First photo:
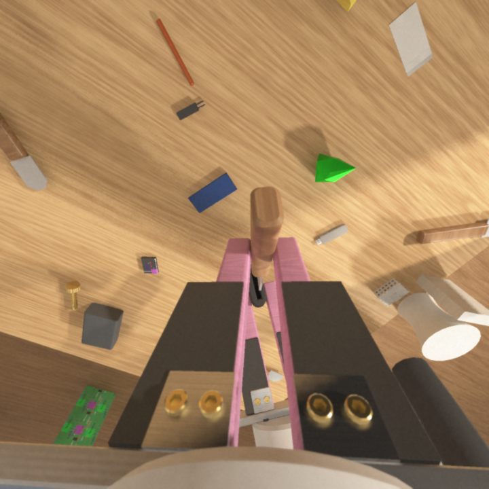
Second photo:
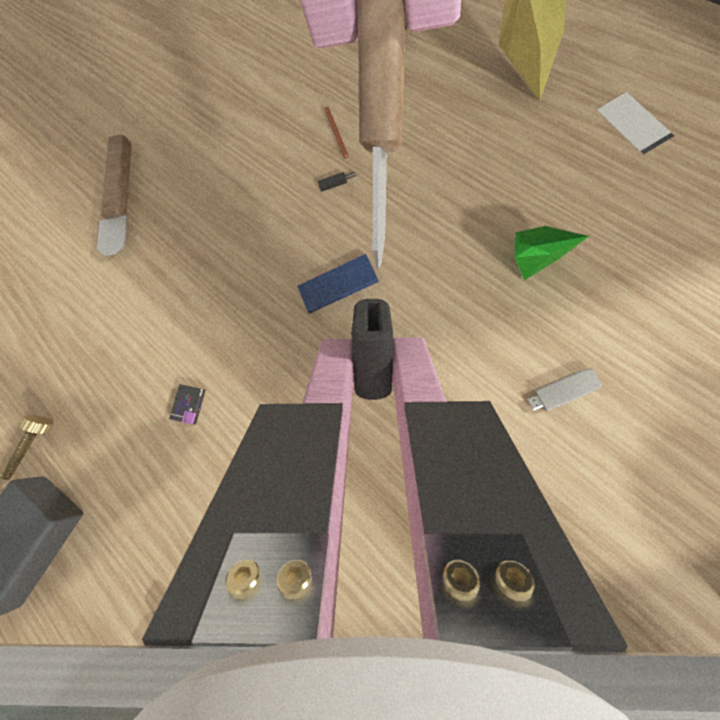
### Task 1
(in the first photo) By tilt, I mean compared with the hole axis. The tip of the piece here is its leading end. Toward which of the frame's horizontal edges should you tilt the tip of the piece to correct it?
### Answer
Toward the top edge
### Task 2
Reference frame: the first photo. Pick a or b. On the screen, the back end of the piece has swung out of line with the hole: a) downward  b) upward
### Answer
b
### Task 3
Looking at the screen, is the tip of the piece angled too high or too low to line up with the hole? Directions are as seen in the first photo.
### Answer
Too low
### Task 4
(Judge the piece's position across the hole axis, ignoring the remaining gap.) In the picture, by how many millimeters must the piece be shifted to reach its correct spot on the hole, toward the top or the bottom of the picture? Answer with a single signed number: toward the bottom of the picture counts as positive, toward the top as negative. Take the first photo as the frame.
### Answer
+3 mm
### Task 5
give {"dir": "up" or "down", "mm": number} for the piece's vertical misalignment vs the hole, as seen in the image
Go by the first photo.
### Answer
{"dir": "up", "mm": 3}
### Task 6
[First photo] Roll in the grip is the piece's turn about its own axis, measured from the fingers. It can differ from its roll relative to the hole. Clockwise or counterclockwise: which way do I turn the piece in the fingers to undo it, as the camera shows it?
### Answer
clockwise
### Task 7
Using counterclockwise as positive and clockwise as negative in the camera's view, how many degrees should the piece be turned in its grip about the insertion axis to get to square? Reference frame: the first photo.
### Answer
-5°
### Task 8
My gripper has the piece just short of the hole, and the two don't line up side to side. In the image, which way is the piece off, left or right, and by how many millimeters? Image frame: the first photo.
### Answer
Right, 2 mm
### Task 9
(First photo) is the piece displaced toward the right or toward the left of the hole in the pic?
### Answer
toward the right
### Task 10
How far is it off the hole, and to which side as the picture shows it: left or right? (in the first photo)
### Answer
2 mm to the right
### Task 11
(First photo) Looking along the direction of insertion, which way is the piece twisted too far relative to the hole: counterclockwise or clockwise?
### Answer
clockwise
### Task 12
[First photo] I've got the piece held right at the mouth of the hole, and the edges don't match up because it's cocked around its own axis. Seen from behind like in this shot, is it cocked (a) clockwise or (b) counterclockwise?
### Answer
a
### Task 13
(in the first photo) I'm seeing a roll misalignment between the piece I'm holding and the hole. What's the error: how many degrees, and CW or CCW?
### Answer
7° CW
